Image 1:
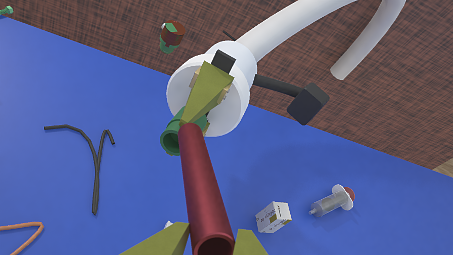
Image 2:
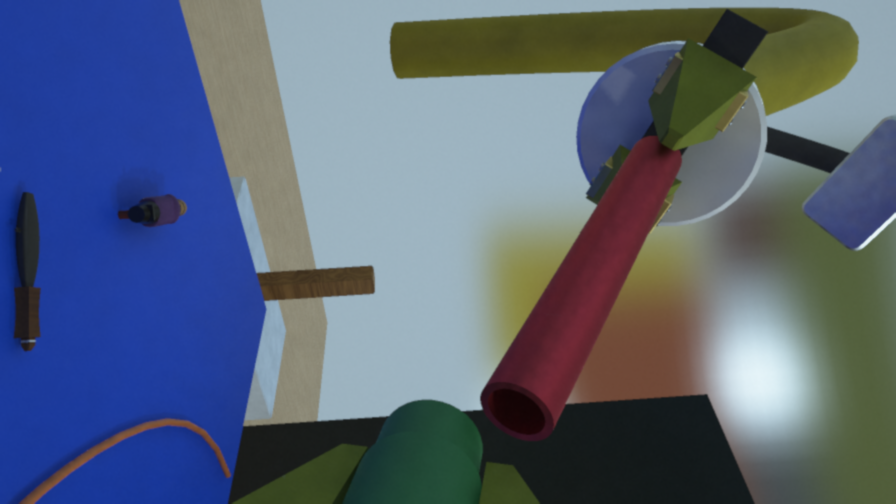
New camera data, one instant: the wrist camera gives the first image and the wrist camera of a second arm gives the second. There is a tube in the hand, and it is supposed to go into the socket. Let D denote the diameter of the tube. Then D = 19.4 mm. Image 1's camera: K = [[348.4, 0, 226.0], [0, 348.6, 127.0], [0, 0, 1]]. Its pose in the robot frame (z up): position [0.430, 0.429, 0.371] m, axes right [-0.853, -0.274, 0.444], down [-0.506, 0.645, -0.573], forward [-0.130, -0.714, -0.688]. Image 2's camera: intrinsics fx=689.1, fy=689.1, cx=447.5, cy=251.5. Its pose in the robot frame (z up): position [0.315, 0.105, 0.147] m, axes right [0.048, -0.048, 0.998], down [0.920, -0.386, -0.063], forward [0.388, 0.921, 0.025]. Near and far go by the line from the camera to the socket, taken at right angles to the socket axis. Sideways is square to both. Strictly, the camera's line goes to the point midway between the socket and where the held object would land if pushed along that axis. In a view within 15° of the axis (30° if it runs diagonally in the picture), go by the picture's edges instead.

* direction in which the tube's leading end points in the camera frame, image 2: [-0.46, 0.54, -0.70]
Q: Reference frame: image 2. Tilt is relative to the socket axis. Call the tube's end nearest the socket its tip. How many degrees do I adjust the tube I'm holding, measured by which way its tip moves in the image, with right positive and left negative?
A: 17°
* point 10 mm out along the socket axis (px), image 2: (437, 423)
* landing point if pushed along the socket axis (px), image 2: (515, 422)
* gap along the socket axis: 4 mm
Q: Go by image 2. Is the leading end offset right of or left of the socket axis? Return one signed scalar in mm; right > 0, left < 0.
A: 19
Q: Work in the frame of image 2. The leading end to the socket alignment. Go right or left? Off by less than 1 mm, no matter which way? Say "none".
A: left
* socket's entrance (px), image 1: (173, 143)
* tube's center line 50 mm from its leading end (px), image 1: (195, 162)
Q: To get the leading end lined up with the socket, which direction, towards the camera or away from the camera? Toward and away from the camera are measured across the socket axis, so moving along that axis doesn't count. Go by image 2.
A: away
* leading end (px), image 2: (516, 412)
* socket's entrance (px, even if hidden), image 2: (431, 445)
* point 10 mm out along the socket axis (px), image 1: (168, 149)
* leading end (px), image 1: (190, 134)
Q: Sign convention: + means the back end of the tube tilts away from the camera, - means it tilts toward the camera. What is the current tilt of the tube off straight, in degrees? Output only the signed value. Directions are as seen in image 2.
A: -21
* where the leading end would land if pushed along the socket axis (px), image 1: (192, 131)
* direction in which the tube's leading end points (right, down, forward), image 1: [-0.17, -0.35, 0.92]
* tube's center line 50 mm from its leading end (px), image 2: (582, 291)
